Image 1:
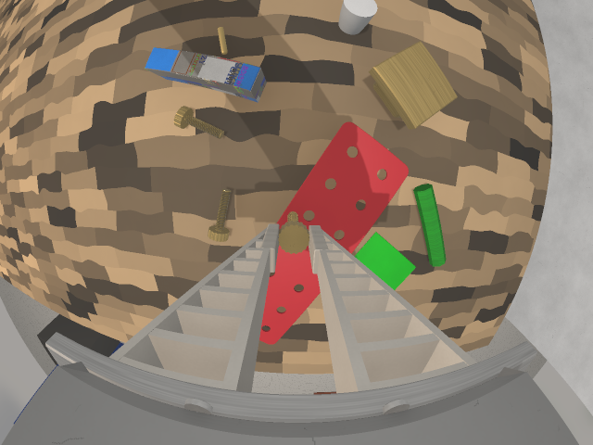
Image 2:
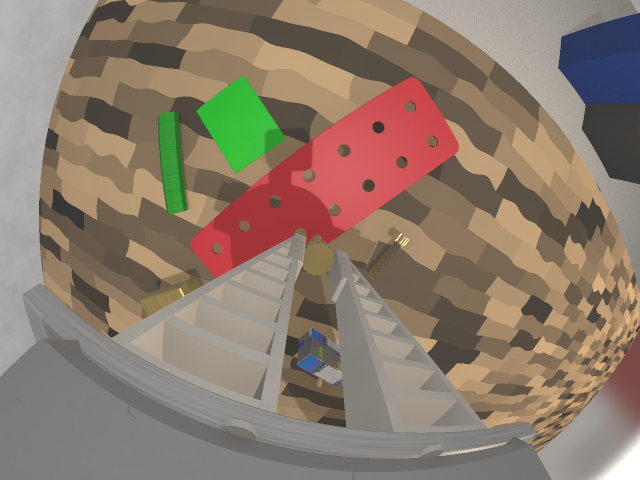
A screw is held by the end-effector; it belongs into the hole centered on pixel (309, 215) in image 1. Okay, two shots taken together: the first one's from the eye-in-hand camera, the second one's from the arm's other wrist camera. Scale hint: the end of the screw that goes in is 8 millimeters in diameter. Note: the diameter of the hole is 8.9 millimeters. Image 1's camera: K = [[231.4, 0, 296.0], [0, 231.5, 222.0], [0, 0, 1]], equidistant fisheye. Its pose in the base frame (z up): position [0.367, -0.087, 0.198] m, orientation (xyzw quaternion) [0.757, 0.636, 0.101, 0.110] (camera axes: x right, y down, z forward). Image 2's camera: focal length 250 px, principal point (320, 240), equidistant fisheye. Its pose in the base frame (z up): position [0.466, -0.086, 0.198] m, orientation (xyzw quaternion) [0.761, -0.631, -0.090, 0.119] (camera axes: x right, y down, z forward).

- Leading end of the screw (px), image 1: (292, 216)
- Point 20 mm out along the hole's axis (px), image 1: (310, 223)
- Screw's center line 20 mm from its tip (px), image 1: (293, 225)
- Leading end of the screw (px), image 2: (316, 240)
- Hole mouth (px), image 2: (300, 234)
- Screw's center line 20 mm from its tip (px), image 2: (317, 247)
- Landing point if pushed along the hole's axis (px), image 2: (316, 240)
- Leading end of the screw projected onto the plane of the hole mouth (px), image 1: (292, 216)

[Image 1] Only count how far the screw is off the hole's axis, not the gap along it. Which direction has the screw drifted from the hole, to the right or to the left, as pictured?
It has drifted to the left.

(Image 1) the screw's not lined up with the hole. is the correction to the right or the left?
to the right

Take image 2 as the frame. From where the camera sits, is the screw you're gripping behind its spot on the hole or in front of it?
Behind
